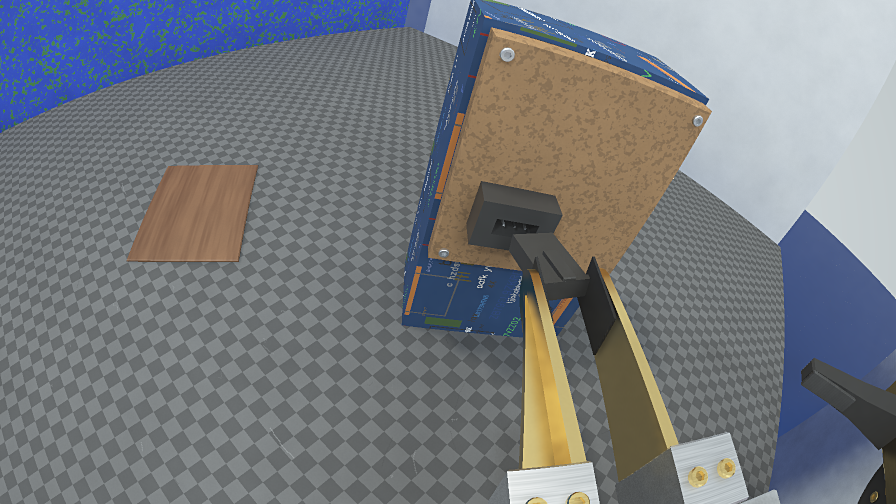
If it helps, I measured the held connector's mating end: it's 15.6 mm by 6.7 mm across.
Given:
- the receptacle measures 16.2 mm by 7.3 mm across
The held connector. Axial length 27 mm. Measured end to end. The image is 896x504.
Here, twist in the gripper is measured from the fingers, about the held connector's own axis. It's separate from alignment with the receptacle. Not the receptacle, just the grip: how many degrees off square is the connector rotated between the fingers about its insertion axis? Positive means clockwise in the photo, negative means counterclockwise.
6°

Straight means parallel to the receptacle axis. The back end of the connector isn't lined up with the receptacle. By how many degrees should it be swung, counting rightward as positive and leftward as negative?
-15°

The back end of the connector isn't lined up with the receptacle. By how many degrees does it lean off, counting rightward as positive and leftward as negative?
+15°

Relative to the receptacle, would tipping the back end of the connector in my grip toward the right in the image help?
No

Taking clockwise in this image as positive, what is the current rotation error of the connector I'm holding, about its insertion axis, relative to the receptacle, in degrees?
-5°

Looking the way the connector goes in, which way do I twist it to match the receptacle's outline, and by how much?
Clockwise, 5°

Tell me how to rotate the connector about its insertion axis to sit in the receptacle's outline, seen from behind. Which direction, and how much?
Clockwise, 5 degrees

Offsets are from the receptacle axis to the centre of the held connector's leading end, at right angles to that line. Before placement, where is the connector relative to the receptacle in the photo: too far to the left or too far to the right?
It's too far to the right.

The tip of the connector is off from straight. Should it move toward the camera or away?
toward

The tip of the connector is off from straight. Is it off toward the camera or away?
away

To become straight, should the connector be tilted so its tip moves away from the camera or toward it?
It should be tilted so its tip moves toward the camera.
